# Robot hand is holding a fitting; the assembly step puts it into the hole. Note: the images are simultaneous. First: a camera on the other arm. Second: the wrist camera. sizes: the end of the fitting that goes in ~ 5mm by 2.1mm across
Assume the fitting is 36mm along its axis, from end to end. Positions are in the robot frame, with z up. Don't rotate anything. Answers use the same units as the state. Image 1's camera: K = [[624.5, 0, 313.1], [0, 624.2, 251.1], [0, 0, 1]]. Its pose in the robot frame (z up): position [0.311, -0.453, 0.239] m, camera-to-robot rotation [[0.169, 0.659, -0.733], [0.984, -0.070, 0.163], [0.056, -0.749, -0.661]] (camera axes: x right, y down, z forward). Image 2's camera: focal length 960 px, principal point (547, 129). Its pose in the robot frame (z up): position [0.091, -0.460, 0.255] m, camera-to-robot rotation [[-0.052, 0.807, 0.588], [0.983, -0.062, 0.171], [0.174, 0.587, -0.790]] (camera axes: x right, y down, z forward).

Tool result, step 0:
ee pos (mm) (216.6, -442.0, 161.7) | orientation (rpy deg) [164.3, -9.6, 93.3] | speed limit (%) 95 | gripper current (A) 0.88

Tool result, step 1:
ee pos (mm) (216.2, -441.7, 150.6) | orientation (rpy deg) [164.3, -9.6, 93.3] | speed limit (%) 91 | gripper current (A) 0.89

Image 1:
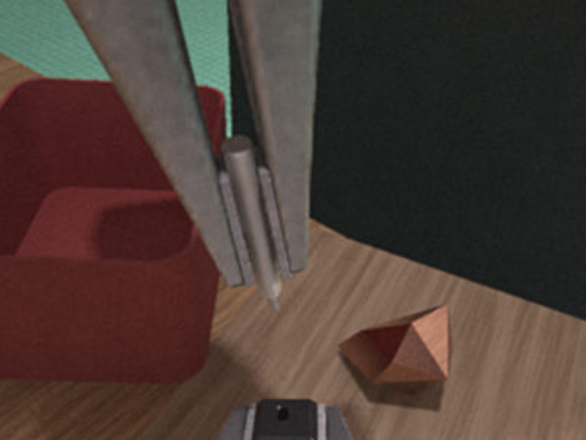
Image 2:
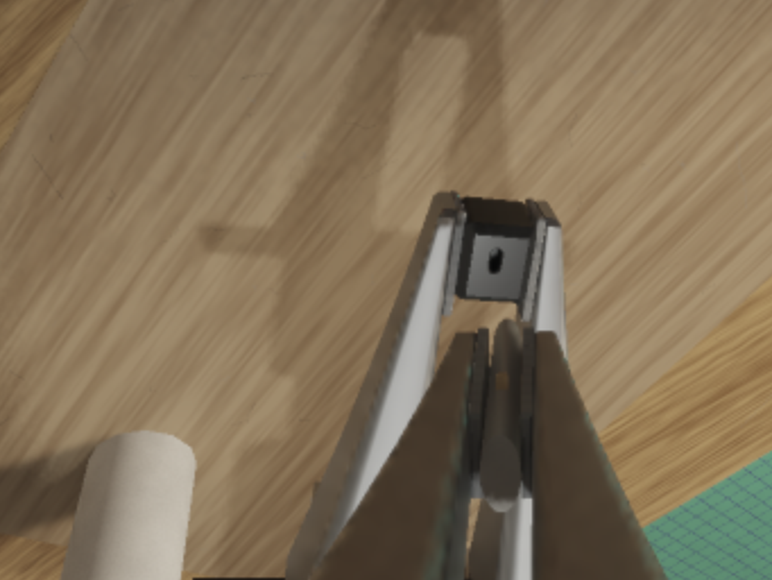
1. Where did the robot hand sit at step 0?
(216.6, -442.0, 161.7)
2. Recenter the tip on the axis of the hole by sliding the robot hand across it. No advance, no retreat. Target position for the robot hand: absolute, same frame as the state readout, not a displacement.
(216.5, -440.2, 150.7)
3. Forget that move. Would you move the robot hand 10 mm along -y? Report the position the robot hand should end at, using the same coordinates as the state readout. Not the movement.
(216.2, -451.7, 150.6)
